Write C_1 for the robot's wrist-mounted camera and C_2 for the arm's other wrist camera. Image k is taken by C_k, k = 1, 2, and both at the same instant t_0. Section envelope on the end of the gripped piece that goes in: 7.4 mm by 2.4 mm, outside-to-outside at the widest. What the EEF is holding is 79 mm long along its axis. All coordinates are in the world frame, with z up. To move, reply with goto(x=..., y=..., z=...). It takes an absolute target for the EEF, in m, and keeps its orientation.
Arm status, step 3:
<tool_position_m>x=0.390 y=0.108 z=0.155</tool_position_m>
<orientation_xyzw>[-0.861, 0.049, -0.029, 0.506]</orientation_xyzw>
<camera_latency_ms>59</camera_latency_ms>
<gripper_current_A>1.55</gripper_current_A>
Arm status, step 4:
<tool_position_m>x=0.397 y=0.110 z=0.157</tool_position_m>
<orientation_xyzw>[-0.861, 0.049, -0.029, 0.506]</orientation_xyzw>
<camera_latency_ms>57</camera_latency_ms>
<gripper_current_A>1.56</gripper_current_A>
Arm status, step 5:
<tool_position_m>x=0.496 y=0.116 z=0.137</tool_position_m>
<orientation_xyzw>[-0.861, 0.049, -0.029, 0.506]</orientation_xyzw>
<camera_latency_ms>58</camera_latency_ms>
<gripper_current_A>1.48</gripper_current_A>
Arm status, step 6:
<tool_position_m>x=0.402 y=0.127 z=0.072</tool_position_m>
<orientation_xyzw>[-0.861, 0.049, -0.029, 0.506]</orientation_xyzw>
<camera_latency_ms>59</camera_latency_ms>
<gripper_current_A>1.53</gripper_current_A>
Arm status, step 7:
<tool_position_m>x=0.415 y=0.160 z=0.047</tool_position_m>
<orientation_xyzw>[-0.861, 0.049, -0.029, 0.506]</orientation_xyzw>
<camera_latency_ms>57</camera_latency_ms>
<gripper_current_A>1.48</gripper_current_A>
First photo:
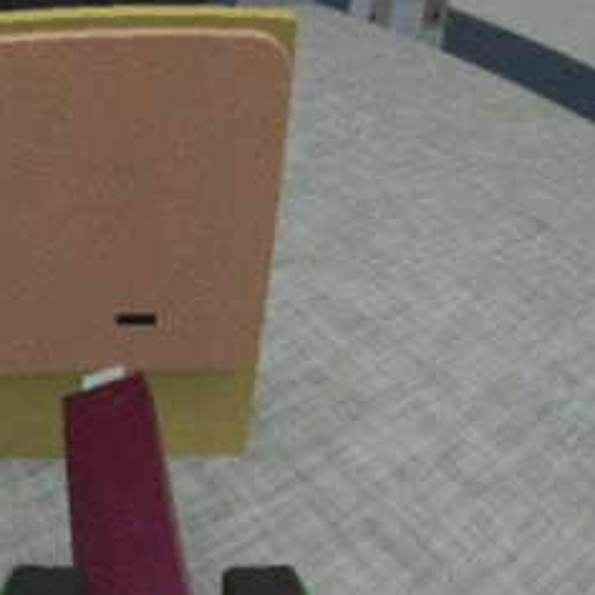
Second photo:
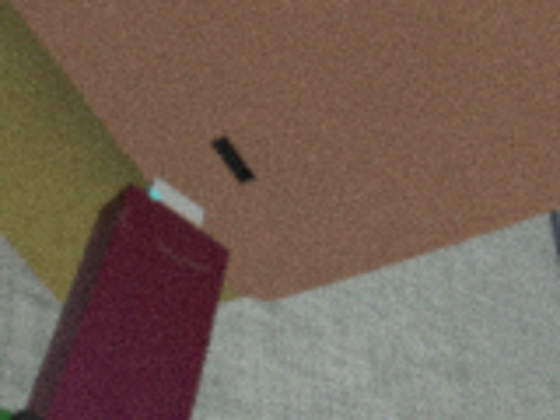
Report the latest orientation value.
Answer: [-0.861, 0.049, -0.029, 0.506]
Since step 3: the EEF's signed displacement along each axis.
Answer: x=0.025 y=0.052 z=-0.108
